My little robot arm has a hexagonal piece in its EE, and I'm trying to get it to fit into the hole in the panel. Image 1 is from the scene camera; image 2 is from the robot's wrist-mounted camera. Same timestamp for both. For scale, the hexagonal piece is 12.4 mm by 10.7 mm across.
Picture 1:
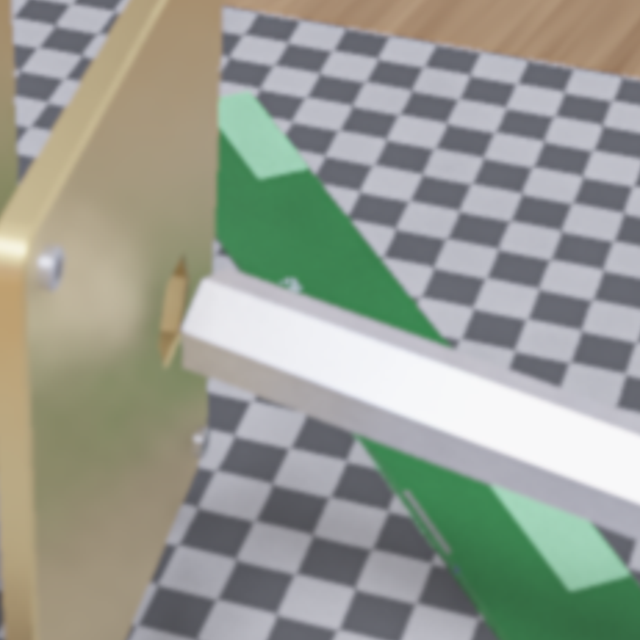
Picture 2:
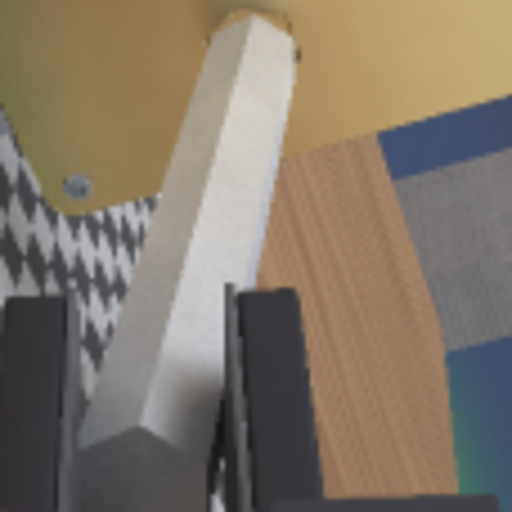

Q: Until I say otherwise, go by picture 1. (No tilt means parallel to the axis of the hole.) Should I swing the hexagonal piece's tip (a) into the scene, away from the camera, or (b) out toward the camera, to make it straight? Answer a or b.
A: b
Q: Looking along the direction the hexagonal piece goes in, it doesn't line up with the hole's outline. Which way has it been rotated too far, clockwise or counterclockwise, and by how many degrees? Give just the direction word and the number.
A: clockwise 20
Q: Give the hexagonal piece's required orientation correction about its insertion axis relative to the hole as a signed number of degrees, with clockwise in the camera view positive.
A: -20°
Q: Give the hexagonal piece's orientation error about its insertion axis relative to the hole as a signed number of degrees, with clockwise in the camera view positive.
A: 20°
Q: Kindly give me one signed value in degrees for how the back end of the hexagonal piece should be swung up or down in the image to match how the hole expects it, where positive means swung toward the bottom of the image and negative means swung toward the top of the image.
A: -10°
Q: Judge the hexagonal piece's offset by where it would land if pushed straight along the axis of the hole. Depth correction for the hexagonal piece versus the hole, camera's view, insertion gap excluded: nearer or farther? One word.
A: farther
